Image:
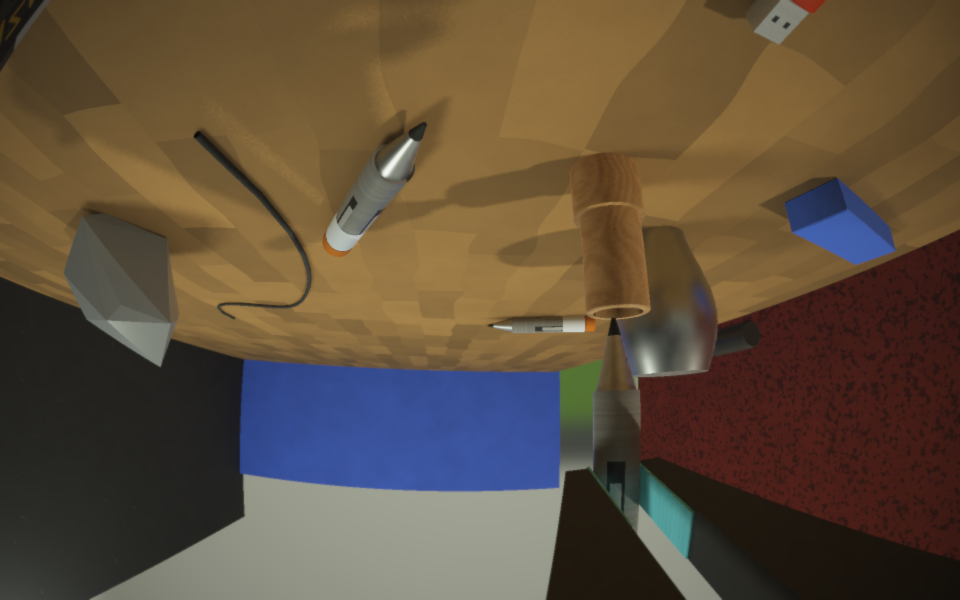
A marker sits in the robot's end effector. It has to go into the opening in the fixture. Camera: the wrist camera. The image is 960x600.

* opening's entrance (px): (618, 313)
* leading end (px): (613, 318)
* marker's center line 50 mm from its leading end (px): (616, 479)
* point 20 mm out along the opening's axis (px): (621, 377)
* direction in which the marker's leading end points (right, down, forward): [0.01, -0.97, 0.24]
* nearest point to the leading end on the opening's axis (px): (618, 317)
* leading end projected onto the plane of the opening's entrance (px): (613, 314)
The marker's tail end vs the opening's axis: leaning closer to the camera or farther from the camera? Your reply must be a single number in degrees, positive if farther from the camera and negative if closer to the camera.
0
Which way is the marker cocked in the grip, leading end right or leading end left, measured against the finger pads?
right
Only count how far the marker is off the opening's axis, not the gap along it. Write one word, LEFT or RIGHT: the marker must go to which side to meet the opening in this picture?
RIGHT
